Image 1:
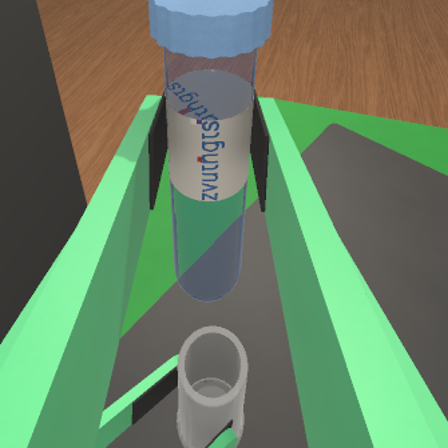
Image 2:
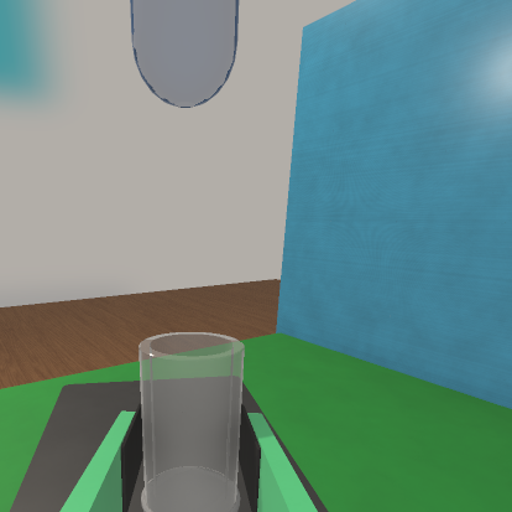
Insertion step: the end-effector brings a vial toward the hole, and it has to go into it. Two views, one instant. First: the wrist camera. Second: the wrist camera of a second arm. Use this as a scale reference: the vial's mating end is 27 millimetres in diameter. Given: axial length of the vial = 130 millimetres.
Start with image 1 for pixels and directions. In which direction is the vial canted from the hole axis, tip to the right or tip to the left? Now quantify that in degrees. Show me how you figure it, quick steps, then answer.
Tip at [207, 282]
50 mm back along its center line: [208, 198]
If it were straight, that would be at [209, 198]
The difference has a component of 1.2 px to the left
At about 2.78 px/mm, that's 1.2 / 2.78 = 0.4 mm
Its back end leans asin(0.4 / 50) = 0° that way
Answer: 0 degrees
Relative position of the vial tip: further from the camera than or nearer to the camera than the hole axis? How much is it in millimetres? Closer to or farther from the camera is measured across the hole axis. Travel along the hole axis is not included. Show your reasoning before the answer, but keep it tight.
Image 1: tip at [207, 282], hole at [212, 363]
Image 2: tip at [185, 104], hole at [191, 343]
Let g be the gap along the axis, d the offset away from image 1's camera, and s the offset to the right in image 1
s ≈ -3.7 mm
In image 1 it looks 26.7 mm out along the axis: 0.41 g + 0.91 d + 0.02 s = 26.7
In image 2 it looks 63.8 mm out along the axis: 0.97 g + 0.17 d + 0.2 s = 63.8
Solving: g = 66.6 mm, d = -0.6 mm
Answer: 0.6 mm nearer
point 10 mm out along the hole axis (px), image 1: [213, 352]
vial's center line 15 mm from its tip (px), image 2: [184, 35]
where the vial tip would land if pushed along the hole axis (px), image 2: [185, 346]
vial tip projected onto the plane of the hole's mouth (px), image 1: [205, 363]
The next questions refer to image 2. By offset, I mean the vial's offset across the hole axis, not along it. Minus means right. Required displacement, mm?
-2.2 mm
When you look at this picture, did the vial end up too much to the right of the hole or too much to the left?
left
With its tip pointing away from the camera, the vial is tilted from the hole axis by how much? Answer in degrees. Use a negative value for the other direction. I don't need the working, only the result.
0
